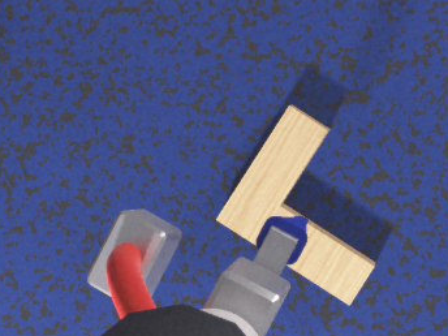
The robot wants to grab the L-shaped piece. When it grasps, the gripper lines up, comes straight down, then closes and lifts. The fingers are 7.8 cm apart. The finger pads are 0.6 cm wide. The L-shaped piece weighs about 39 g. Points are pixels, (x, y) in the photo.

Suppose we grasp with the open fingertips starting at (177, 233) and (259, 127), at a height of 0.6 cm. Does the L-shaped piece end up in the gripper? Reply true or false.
false
